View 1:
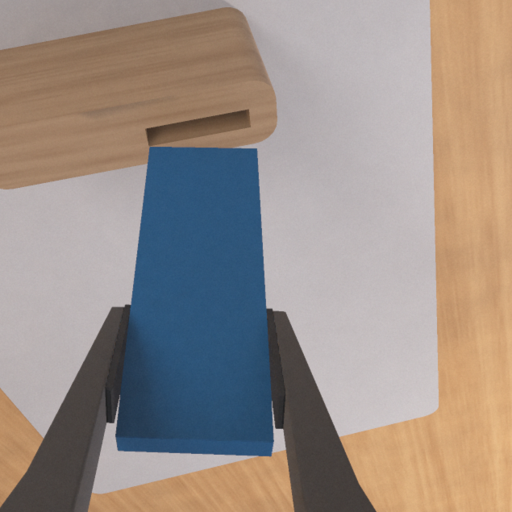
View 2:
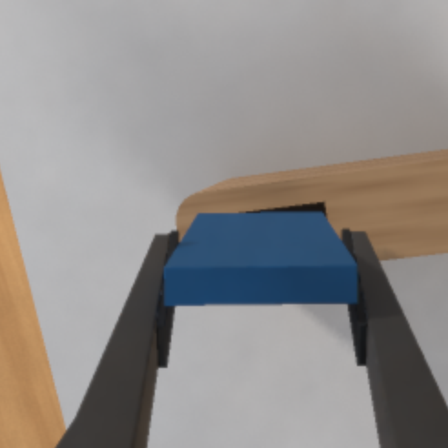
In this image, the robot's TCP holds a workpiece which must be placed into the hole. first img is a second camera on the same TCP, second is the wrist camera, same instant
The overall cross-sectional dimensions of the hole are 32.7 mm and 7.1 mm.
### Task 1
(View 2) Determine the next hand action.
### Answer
Swing the workpiece's rear end 9° to the left, pivoting on its tip. Twist it 7° anticlockwise, as seen from its rear end. Move the workpiece 0.9 mm toward the bottom of the picture. Then push it straight in.
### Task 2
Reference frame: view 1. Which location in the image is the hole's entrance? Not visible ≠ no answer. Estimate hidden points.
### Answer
[198, 128]
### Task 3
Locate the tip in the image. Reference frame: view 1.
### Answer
[203, 155]
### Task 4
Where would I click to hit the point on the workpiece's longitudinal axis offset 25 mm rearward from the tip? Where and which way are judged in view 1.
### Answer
[201, 214]
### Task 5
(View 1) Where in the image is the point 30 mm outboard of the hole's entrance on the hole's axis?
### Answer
[212, 191]
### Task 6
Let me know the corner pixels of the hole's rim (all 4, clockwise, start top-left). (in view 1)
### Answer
[144, 128], [249, 109], [250, 127], [148, 146]
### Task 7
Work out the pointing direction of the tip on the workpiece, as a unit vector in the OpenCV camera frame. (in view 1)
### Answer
[0.04, -0.69, 0.72]
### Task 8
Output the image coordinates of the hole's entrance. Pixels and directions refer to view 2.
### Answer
[266, 222]
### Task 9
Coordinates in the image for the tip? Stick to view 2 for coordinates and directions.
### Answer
[260, 224]
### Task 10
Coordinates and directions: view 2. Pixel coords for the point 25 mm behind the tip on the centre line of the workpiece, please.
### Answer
[260, 236]
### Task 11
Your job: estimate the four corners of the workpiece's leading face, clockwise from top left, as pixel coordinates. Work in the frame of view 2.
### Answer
[197, 213], [322, 211], [322, 236], [198, 238]
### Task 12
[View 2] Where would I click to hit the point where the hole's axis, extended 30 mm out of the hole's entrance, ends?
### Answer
[247, 238]
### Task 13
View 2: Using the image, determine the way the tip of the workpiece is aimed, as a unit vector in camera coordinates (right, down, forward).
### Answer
[0.01, 0.04, 1.00]
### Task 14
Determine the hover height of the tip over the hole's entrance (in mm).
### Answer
12.4
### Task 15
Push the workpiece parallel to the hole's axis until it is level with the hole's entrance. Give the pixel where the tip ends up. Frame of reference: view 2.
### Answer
[267, 219]
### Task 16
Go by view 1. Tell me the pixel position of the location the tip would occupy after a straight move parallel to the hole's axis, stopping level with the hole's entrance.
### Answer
[197, 130]
